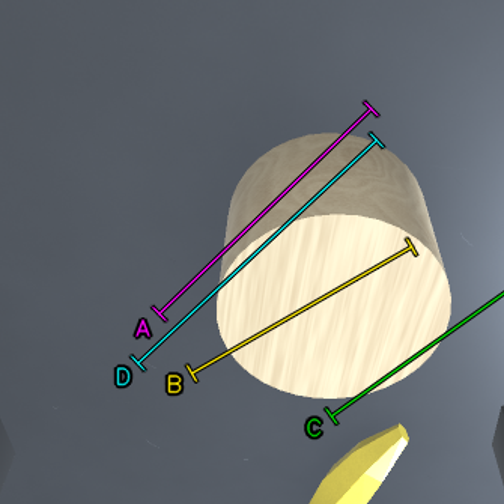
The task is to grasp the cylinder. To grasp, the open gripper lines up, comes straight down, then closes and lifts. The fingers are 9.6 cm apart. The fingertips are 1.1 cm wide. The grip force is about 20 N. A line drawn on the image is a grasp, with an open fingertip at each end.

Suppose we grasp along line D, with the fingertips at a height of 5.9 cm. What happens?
The fingers miss it, and close on air.
